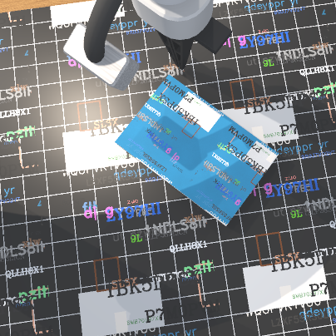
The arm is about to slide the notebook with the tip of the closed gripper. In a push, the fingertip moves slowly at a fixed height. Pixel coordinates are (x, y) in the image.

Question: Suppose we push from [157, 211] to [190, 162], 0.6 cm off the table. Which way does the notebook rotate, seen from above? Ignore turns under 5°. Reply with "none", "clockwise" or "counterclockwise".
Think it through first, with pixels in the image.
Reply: In the image, it goes mostly up.
The center of mass is at [196, 149].
The push's line passes through the center of mass.
Pushing up, through the center of mass, slides it with almost no turn.
Answer: none
